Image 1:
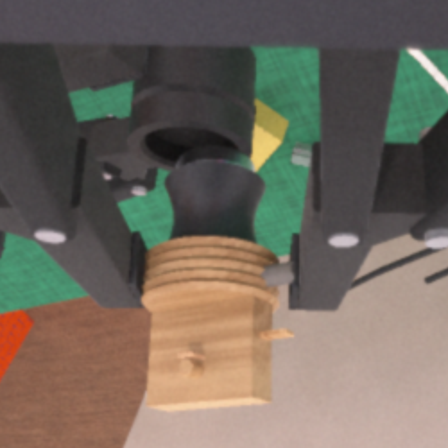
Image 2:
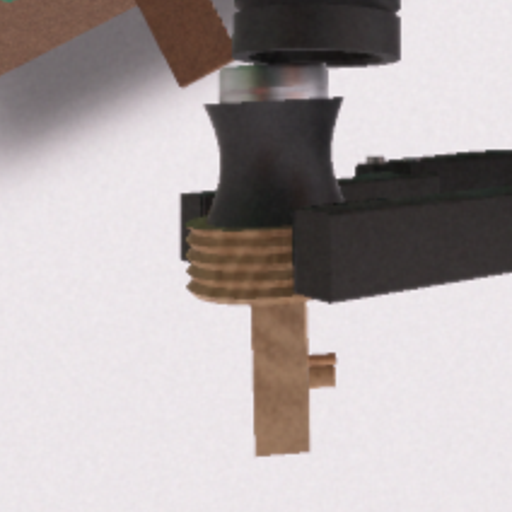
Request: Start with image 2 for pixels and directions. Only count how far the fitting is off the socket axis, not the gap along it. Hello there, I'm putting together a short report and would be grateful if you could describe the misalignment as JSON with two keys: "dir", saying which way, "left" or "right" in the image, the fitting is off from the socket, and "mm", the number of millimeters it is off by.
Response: {"dir": "left", "mm": 7.3}
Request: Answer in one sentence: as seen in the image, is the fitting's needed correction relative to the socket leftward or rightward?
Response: Its needed correction is rightward.
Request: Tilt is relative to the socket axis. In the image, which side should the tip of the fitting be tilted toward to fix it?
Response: Right
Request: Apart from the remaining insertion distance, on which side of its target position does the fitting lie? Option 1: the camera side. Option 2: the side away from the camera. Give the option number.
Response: 2
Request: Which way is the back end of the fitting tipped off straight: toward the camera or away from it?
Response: The back end is tipped away from the camera.
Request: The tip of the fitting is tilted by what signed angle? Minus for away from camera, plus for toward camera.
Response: +4°
